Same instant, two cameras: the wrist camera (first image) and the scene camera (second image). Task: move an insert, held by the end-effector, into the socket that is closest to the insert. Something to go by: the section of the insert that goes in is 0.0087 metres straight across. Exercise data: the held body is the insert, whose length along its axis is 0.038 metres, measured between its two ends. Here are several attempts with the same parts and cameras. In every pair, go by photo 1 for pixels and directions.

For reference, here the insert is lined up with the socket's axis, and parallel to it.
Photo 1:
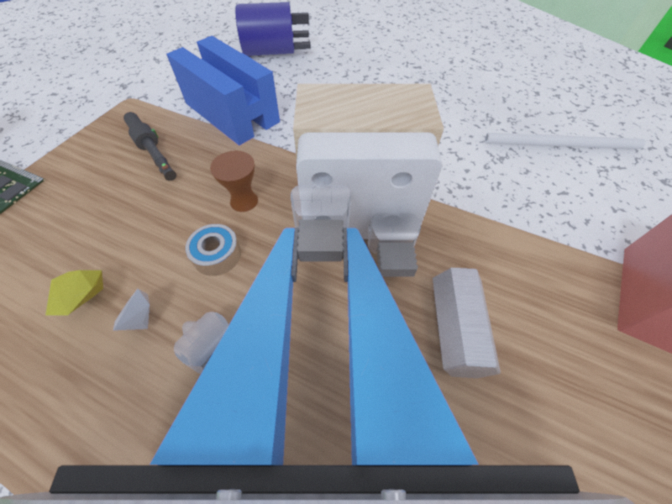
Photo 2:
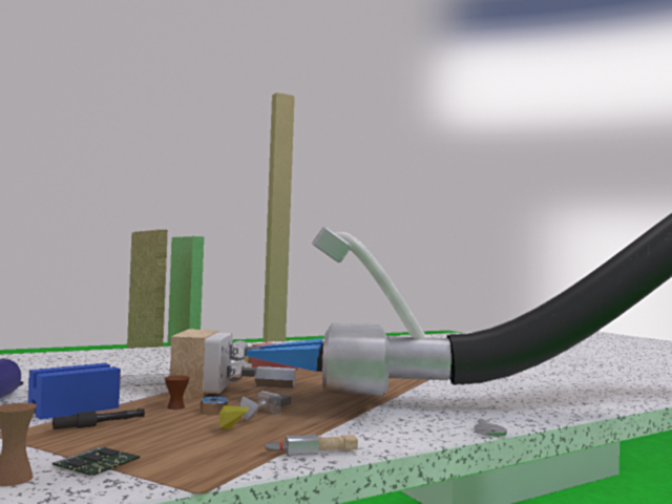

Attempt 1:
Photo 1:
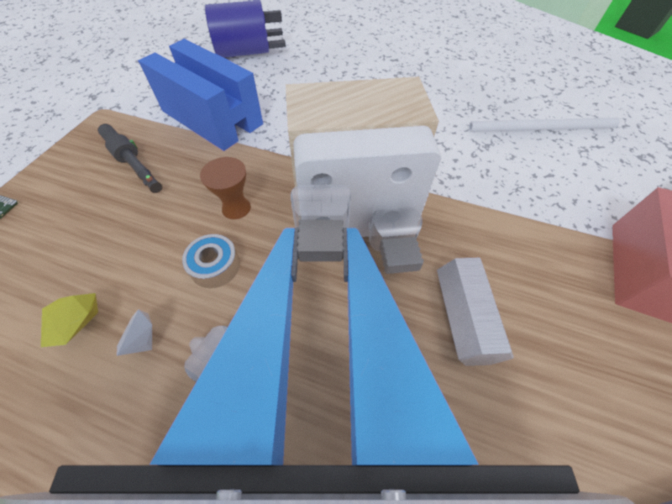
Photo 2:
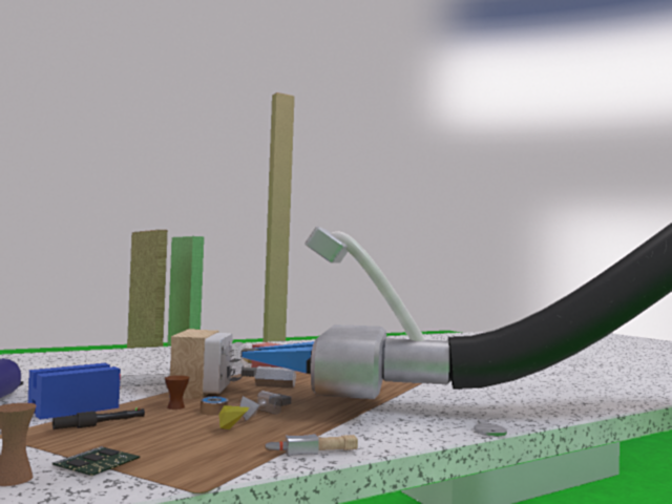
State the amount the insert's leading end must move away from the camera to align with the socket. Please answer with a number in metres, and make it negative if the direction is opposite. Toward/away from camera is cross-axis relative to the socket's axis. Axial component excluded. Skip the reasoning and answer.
-0.0016
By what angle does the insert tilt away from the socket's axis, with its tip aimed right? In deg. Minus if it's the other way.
5.9
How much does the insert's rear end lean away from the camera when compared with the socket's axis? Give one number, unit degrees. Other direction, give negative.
-0.9
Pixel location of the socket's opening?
(321, 181)
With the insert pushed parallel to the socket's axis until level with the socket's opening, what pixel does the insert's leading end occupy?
(321, 184)
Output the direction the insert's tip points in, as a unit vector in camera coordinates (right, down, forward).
[0.00, -0.84, 0.55]

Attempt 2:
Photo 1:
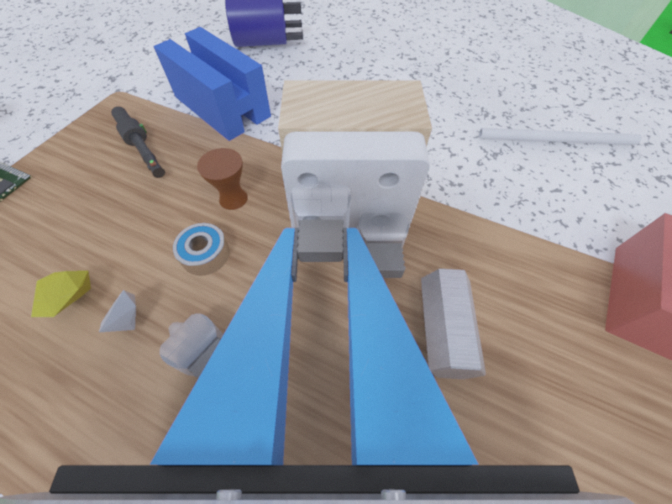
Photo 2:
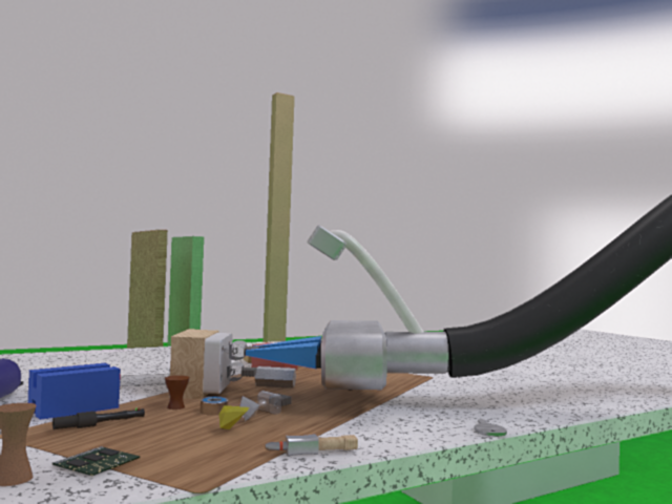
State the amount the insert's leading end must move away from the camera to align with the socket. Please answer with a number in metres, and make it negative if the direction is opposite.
-0.0002
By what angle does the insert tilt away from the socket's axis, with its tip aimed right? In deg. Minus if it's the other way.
0.0
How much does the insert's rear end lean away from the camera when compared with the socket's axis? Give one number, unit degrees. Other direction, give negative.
0.0
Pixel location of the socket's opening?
(308, 180)
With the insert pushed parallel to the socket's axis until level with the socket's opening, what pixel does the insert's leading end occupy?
(321, 181)
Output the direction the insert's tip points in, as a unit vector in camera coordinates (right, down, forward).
[0.00, -0.85, 0.52]

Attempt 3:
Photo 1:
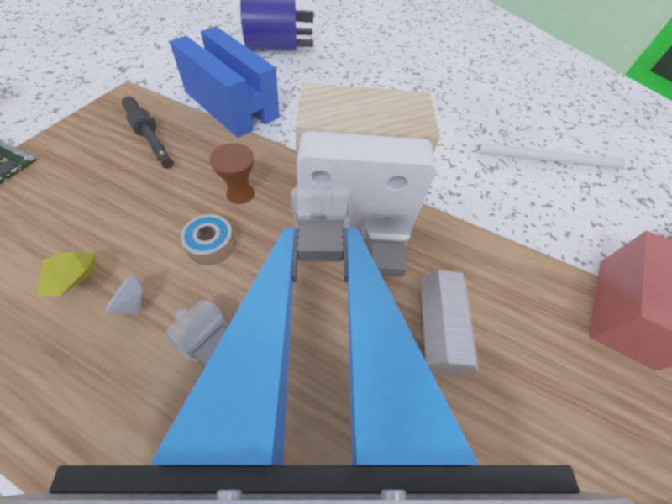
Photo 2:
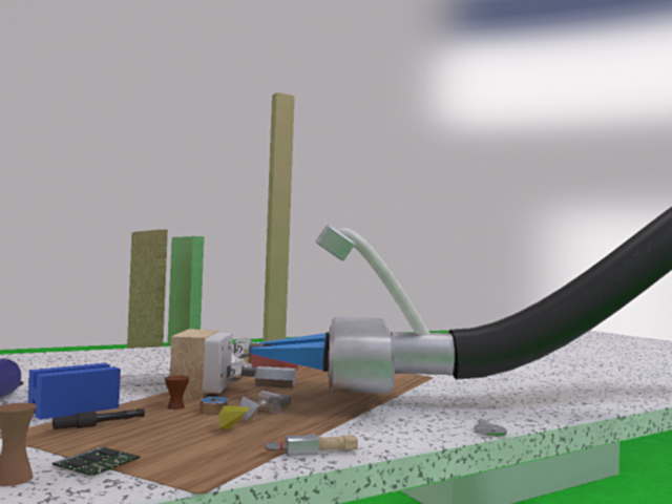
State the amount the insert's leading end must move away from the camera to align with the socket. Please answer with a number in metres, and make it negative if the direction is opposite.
0.0029
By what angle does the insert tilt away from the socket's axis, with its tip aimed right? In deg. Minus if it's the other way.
-1.5
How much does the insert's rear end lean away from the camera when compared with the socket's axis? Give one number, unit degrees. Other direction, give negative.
-0.4
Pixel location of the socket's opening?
(320, 178)
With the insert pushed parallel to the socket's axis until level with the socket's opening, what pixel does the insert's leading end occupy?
(322, 173)
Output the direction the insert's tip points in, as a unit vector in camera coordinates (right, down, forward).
[0.00, -0.84, 0.55]

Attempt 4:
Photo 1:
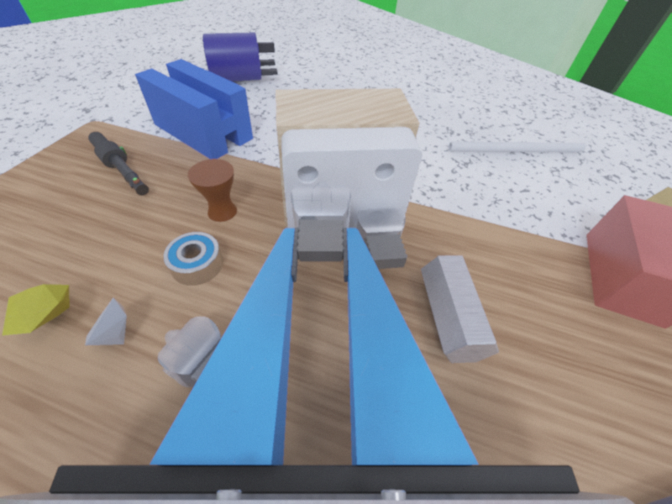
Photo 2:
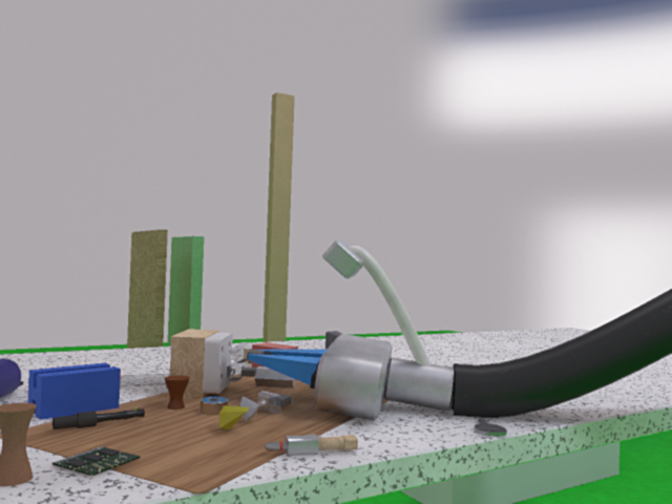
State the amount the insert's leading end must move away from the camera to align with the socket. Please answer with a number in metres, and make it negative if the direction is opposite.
-0.0015
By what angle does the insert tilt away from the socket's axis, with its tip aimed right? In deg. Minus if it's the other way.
7.0
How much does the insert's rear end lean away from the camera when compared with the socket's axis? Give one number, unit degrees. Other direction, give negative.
5.7
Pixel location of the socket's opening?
(307, 174)
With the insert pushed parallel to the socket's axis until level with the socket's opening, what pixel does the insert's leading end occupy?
(320, 175)
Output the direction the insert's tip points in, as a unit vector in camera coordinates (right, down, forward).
[0.00, -0.84, 0.55]

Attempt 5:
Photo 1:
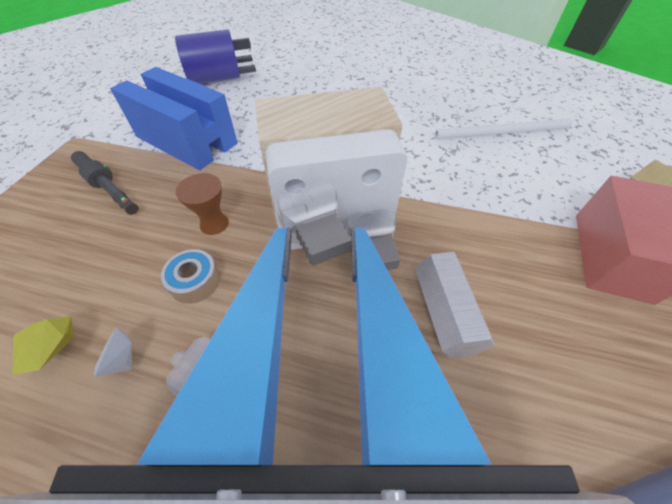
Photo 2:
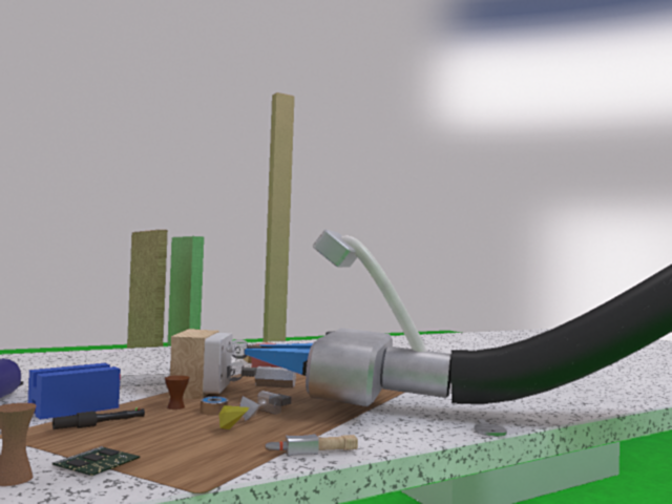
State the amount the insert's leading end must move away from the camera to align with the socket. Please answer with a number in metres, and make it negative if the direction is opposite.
0.0015
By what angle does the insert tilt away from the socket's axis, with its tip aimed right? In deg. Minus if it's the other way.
-14.2
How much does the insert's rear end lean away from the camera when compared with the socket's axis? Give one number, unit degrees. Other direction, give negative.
1.3
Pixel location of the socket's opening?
(295, 187)
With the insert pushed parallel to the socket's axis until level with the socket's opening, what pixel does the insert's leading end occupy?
(294, 184)
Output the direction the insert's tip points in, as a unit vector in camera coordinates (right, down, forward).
[-0.42, -0.73, 0.53]
